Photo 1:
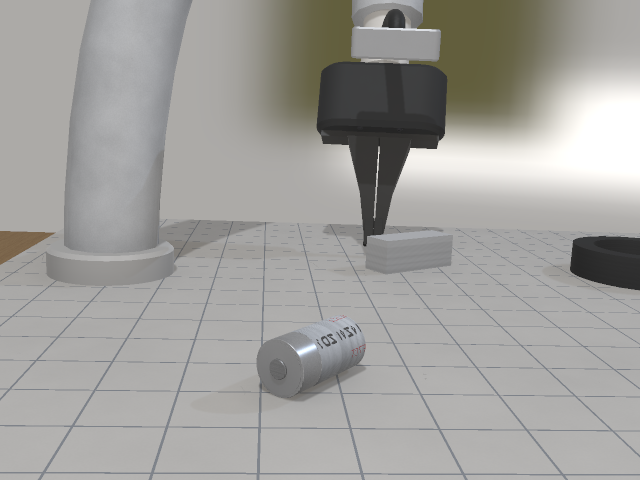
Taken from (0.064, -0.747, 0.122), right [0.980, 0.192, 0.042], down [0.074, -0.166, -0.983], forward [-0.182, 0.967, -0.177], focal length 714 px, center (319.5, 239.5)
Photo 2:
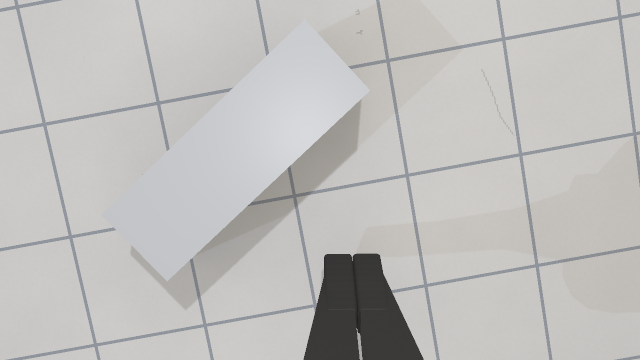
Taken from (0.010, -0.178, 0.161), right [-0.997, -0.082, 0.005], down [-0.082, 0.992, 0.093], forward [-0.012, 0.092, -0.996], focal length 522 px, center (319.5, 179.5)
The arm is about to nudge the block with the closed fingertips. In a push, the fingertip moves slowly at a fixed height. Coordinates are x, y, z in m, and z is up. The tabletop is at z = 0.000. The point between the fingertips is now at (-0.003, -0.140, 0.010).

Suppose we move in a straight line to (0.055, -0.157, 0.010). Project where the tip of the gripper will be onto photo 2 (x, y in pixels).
(156, 189)

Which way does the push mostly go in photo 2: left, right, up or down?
left

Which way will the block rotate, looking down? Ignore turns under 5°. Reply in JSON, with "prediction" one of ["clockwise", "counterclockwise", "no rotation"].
{"prediction": "clockwise"}
